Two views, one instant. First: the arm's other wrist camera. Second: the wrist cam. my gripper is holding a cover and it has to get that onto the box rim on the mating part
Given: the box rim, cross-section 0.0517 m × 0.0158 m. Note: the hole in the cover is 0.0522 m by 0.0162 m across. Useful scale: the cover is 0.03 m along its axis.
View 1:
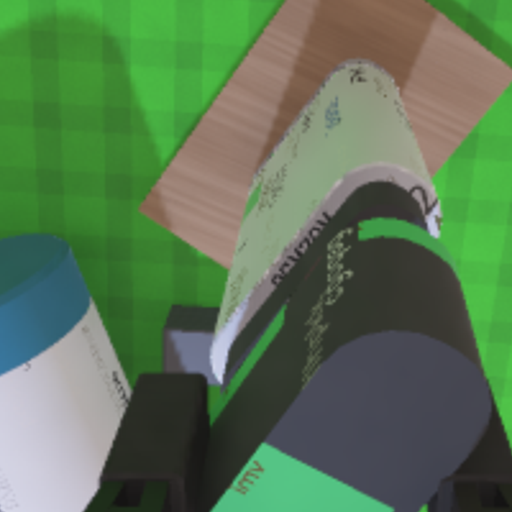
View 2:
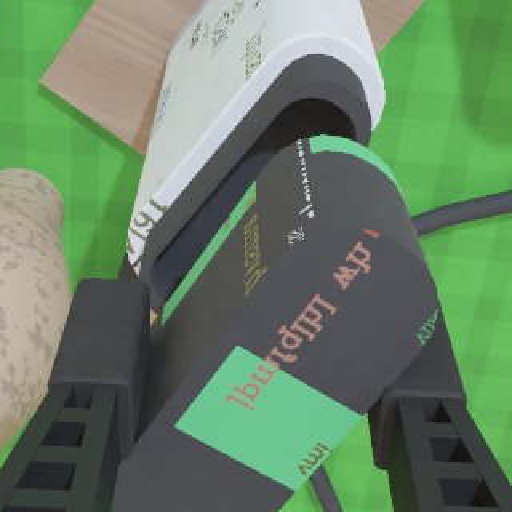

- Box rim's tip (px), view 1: [322, 323]
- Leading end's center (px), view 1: [317, 372]
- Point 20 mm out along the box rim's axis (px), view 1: [322, 383]
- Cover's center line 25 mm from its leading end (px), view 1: [312, 485]
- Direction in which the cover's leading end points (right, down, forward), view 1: [0.01, -0.42, 0.91]
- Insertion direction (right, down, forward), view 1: [-0.01, -0.37, 0.93]
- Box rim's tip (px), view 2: [249, 211]
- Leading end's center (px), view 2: [252, 301]
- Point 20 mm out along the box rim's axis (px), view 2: [247, 272]
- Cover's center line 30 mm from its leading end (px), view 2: [255, 419]
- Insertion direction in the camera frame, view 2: [0.01, -0.55, 0.83]
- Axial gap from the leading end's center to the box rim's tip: 22.6 mm
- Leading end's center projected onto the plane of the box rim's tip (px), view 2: [252, 230]
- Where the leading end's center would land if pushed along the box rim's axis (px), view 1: [318, 306]

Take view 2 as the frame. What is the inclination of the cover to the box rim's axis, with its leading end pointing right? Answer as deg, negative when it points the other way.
-1.2

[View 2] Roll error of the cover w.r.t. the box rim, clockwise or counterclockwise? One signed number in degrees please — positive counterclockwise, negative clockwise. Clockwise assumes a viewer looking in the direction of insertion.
4.3

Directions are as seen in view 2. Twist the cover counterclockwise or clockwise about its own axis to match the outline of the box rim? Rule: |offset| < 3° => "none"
Clockwise

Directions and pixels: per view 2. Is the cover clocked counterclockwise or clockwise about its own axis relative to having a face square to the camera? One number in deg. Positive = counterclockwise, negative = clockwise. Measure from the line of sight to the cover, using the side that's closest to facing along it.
-35.7

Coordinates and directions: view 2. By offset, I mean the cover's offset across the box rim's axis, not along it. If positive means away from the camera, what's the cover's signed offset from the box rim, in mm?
+3.5 mm

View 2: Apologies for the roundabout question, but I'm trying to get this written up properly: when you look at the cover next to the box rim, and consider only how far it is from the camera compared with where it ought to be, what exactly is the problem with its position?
It's too far from the camera

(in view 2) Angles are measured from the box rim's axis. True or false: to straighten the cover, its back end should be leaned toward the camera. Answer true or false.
false

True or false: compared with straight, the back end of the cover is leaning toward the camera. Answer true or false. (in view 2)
true

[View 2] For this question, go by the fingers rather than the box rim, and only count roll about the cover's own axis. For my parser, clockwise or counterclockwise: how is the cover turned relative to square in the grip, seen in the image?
clockwise

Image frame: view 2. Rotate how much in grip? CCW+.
+31.5°
